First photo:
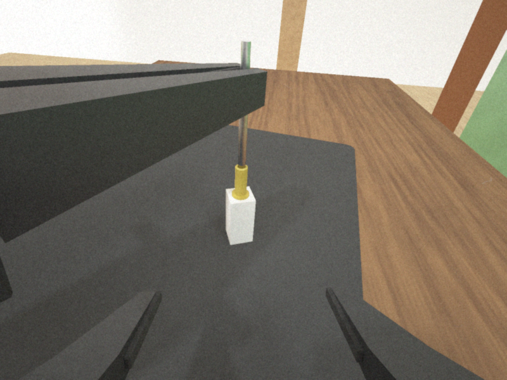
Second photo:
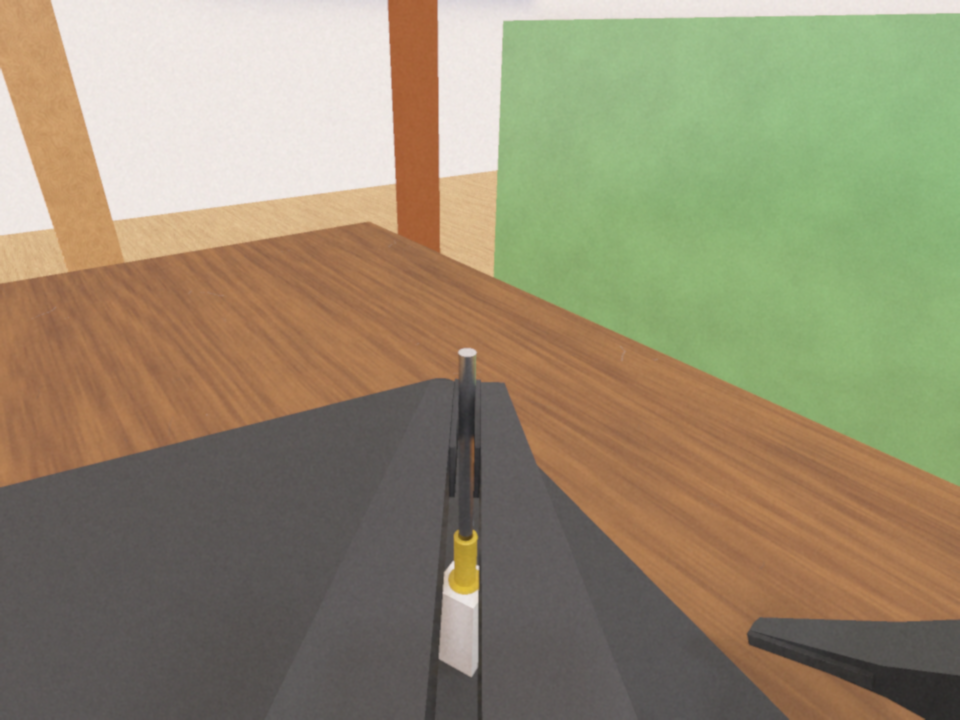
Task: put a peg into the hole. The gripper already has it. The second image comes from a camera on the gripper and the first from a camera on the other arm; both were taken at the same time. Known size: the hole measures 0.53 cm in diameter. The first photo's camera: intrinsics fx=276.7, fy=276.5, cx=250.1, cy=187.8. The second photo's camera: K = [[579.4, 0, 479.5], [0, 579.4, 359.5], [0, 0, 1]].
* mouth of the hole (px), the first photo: (241, 166)
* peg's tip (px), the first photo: (241, 163)
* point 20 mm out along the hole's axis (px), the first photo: (242, 137)
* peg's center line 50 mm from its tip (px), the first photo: (244, 80)
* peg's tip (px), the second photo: (465, 531)
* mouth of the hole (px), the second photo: (465, 535)
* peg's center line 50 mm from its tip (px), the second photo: (466, 407)
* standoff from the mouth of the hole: 2 mm
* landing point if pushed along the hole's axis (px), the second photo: (465, 535)
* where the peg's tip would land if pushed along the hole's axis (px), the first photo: (241, 166)
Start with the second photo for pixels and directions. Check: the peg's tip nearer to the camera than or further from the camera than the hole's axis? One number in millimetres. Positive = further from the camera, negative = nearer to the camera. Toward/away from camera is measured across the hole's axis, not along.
0
